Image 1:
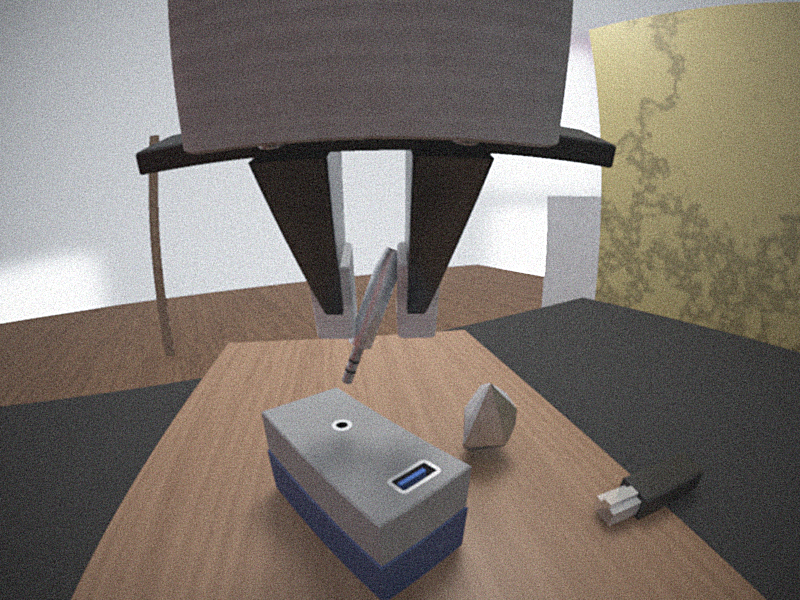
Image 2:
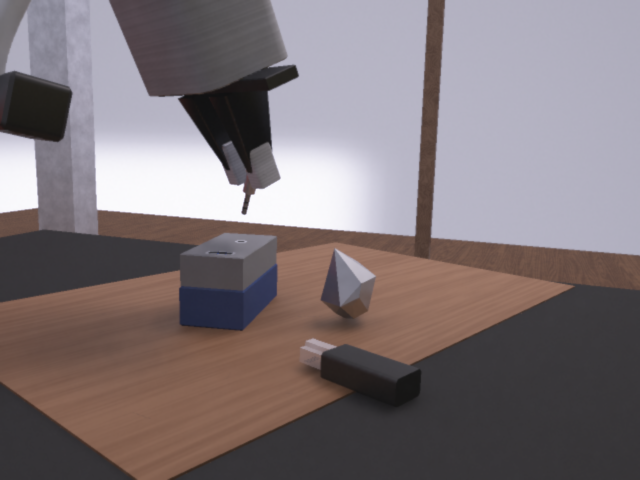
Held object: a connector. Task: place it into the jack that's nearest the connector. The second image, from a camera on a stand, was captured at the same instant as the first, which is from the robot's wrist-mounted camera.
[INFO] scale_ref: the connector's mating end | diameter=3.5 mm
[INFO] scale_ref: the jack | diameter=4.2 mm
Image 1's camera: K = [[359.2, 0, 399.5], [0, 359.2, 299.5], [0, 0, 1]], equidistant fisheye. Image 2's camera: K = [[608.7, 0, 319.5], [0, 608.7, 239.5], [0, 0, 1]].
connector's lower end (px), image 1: [346, 382]
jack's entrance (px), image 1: [341, 425]
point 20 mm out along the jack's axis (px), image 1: [337, 372]
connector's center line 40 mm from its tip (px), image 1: [389, 264]
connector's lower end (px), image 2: [243, 214]
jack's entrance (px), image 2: [241, 241]
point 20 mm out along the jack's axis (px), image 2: [241, 207]
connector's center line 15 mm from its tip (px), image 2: [249, 190]
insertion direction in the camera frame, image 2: [-0.03, 0.98, 0.18]
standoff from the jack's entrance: 1.63 cm
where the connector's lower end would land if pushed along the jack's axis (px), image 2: [243, 242]
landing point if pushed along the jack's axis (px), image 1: [349, 425]
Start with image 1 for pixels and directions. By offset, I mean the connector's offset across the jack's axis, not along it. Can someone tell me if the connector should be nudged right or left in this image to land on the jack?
It should be nudged left.
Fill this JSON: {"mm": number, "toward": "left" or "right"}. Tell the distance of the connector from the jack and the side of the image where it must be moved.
{"mm": 2.5, "toward": "left"}
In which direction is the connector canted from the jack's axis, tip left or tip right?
left
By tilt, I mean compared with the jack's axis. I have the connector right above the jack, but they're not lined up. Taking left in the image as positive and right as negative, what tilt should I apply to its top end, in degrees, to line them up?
20.6°
